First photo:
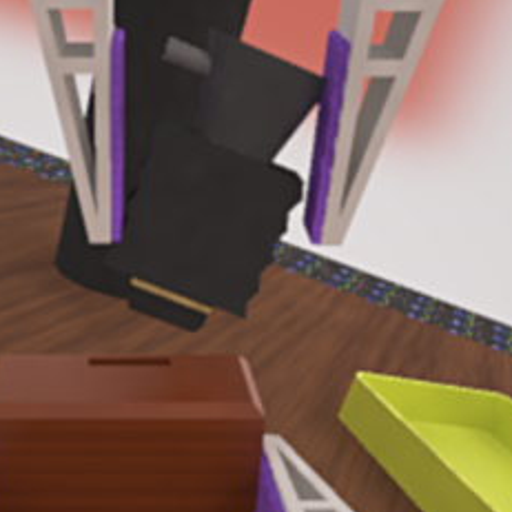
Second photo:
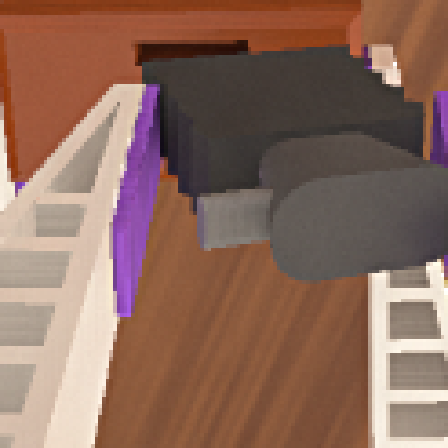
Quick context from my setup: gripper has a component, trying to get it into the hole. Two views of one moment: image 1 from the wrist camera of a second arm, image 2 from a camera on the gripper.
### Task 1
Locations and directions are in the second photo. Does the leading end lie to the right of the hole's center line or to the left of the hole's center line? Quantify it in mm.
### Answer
5.5 mm right
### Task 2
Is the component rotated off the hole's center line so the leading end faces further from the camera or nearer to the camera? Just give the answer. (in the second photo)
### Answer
Further
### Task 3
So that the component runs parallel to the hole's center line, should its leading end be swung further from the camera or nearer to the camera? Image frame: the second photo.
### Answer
Nearer
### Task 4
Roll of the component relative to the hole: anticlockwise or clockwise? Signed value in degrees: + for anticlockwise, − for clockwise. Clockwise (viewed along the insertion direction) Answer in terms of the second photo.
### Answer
-3
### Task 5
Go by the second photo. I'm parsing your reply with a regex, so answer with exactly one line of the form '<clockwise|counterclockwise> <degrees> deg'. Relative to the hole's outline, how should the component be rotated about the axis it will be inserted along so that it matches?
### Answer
counterclockwise 3 deg
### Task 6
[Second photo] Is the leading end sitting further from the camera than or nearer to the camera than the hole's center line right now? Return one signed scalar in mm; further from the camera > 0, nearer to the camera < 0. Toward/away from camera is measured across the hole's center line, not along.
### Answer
-1.6
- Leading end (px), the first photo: x=161, y=318
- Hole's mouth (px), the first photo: x=129, y=361
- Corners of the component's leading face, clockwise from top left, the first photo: x=128, y=304, x=193, y=328, x=193, y=333, x=128, y=308
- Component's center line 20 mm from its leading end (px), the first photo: x=205, y=214
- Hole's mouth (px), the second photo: x=191, y=53
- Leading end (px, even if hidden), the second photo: x=231, y=72
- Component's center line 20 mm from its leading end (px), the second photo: x=283, y=128
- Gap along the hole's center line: 8.4 mm
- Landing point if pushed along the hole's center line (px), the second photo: x=234, y=50
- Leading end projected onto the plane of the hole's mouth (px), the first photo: x=160, y=361
